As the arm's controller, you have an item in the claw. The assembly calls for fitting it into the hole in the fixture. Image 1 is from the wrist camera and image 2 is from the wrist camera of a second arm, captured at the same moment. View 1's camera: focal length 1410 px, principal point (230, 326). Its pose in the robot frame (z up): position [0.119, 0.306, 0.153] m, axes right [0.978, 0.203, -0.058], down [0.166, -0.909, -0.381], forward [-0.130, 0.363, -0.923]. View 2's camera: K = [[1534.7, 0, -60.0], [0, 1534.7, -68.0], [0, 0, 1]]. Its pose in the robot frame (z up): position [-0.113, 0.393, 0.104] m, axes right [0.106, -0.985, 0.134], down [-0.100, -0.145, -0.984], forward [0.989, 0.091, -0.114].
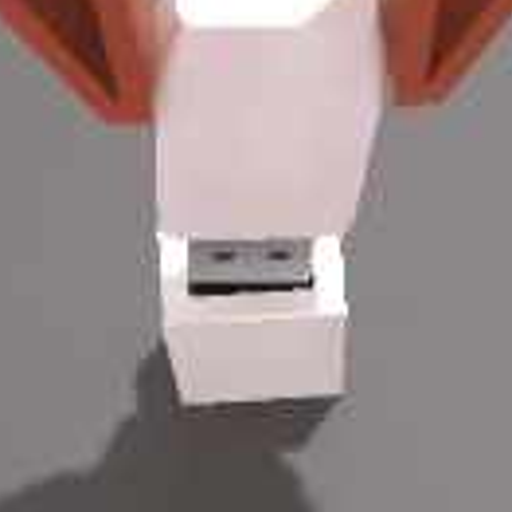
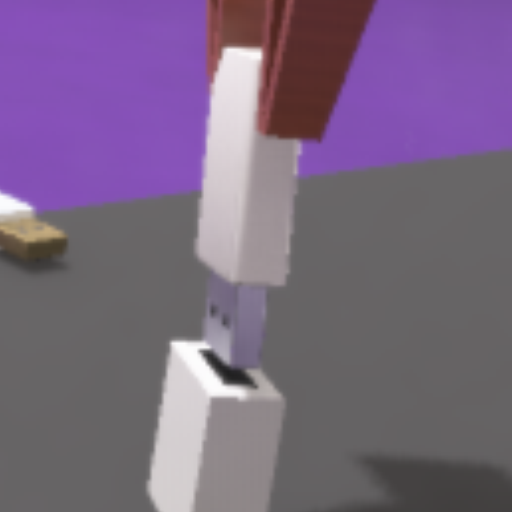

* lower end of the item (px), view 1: (247, 262)
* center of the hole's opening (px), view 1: (250, 269)
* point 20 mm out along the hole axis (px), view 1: (240, 172)
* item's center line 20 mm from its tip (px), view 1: (258, 156)
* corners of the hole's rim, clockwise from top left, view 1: (186, 249), (312, 240), (315, 288), (188, 297)
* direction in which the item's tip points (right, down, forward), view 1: [-0.04, 0.41, 0.91]
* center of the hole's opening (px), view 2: (227, 368)
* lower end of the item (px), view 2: (230, 355)
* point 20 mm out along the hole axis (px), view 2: (249, 233)
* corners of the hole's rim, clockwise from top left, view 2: (195, 349), (229, 351), (260, 388), (223, 385)
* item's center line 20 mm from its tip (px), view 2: (244, 216)
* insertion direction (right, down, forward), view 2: [-0.13, 0.98, 0.11]
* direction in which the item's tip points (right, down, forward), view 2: [-0.09, 1.00, 0.02]
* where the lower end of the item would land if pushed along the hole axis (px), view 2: (228, 369)
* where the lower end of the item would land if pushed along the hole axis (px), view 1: (248, 270)
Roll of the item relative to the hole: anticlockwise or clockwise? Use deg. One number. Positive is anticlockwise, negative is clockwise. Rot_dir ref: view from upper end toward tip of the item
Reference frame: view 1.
-1
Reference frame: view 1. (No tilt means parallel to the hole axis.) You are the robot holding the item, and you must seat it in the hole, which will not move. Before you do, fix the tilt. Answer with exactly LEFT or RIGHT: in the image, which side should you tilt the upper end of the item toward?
LEFT
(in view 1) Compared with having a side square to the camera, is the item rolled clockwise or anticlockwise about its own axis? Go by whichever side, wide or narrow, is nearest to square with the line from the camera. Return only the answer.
anticlockwise
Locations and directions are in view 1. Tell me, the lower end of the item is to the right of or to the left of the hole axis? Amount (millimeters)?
left, 0.3 mm
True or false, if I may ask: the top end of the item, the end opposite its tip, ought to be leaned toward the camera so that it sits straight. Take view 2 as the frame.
True
